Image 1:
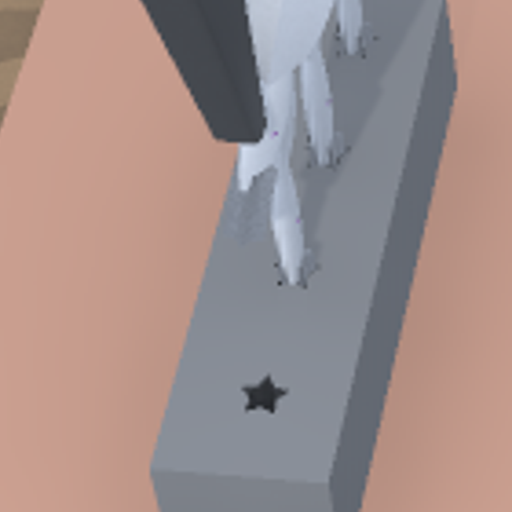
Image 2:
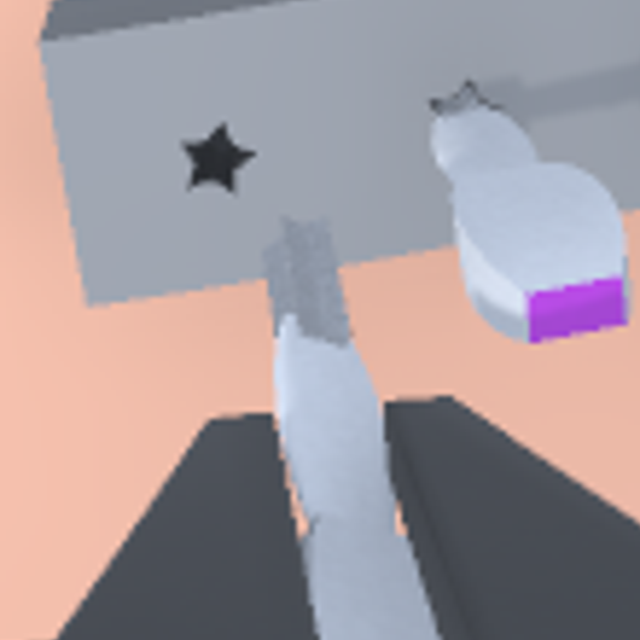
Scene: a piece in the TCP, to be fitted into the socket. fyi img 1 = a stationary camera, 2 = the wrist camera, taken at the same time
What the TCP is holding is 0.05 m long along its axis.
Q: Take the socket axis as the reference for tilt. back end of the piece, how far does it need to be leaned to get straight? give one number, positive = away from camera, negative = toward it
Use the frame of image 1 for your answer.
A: +5°
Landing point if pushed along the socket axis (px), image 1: (270, 362)
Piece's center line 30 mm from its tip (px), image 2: (358, 570)
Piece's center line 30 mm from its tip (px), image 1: (278, 54)
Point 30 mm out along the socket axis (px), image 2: (228, 300)
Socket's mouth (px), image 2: (216, 160)
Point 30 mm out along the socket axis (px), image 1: (227, 219)
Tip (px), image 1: (244, 233)
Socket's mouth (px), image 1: (263, 395)
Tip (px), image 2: (300, 241)

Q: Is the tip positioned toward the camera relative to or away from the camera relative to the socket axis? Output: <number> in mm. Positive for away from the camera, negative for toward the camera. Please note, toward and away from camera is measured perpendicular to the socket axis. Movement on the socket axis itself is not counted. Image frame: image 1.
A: 4.3

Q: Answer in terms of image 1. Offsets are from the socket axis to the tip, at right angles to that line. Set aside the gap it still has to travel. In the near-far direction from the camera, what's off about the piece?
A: It's too far from the camera.

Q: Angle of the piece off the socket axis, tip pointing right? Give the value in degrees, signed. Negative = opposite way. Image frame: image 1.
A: -13

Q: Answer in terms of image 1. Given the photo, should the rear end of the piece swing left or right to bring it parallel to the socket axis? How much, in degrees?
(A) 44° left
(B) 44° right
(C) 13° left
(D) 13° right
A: C
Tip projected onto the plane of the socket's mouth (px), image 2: (280, 146)

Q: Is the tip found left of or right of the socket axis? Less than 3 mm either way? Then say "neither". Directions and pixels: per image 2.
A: Right

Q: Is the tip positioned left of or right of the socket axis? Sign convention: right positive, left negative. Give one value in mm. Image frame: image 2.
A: 4.6
